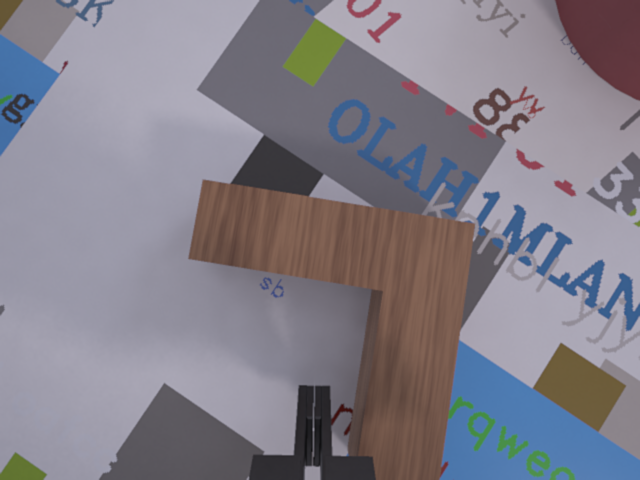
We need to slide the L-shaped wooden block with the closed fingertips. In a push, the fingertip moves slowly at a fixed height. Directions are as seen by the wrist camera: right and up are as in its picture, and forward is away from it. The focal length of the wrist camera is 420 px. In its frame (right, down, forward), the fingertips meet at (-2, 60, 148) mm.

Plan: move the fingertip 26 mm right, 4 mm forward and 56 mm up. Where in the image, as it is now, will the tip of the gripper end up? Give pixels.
(385, 249)

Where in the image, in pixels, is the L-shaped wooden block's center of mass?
(359, 298)

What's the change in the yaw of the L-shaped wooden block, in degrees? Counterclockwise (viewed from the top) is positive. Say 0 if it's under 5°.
0
